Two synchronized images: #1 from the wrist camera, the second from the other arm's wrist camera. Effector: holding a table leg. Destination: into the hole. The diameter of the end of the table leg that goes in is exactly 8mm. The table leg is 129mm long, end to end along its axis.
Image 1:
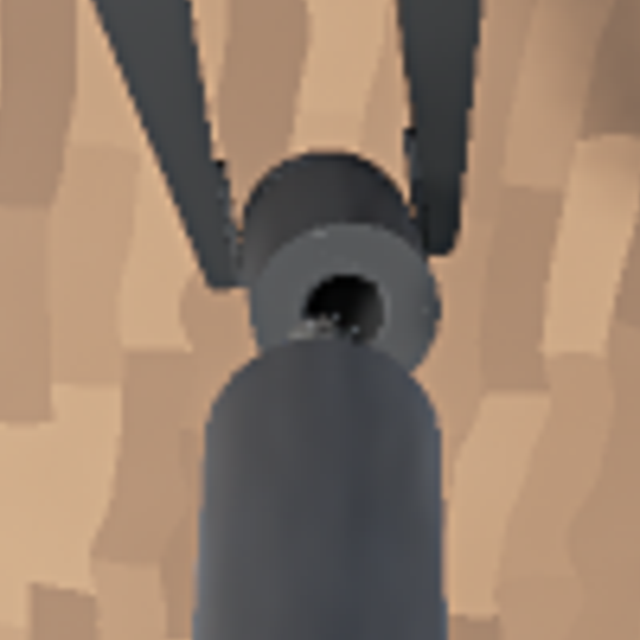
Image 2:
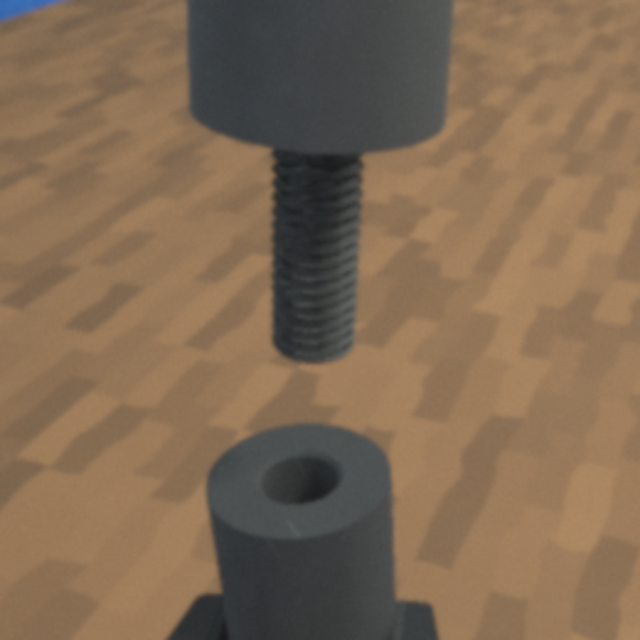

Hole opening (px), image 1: (345, 313)
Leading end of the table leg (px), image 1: (323, 351)
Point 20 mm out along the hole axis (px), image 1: (363, 382)
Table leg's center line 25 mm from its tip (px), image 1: (322, 458)
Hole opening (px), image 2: (299, 476)
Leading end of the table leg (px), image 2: (313, 344)
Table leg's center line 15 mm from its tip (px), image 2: (317, 195)
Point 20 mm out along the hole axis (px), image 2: (283, 314)
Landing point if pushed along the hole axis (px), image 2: (325, 497)
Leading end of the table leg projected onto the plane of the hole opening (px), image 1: (309, 288)
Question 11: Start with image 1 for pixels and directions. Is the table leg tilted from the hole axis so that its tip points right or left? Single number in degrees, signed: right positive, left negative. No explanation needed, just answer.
5.1
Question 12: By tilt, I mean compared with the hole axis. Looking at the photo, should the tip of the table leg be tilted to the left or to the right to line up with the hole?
To the left.
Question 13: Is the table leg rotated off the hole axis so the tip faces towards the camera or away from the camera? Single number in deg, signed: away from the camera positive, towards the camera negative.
-0.6
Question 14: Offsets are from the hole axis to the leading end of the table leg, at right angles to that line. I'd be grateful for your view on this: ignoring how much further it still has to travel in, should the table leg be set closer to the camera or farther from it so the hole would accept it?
farther
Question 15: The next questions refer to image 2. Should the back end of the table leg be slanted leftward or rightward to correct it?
It should be slanted leftward.
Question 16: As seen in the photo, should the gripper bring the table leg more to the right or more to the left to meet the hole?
It should bring it more to the left.
